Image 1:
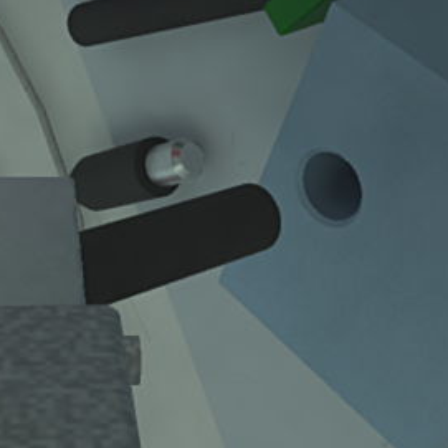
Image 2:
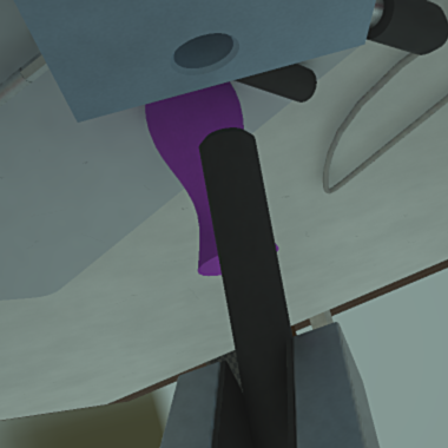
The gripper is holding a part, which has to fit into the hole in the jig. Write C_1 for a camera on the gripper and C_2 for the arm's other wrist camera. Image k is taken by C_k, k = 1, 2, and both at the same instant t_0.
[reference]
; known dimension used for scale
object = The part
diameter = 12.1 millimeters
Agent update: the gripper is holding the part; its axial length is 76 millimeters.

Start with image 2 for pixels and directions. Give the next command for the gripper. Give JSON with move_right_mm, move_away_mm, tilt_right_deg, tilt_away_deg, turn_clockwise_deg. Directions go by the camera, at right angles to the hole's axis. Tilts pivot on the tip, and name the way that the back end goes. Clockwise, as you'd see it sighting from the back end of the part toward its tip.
{"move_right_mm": 0.9, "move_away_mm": -0.2, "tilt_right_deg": 7, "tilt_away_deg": -1, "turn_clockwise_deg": 0}
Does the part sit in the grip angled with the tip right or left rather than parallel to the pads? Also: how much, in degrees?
Right, 7°
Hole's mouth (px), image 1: [328, 188]
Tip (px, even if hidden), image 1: [259, 215]
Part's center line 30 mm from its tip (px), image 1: [133, 255]
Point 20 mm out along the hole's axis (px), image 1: [253, 222]
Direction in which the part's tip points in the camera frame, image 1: [0.78, -0.23, 0.58]
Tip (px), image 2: [225, 136]
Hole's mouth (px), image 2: [205, 55]
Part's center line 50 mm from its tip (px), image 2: [268, 369]
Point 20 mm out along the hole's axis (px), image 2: [231, 140]
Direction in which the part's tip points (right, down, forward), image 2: [-0.18, -0.98, 0.11]
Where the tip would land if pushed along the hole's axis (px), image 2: [201, 56]
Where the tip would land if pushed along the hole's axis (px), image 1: [328, 183]
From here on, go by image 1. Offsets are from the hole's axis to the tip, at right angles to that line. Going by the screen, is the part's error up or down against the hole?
The error is up on the screen.
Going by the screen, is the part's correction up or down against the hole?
The correction is down on the screen.
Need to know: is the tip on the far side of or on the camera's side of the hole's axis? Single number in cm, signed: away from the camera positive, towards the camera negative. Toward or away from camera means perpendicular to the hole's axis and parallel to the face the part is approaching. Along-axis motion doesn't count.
-0.1
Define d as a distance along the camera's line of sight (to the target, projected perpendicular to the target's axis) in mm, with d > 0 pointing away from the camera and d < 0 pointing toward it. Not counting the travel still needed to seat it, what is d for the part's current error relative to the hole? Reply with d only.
-1
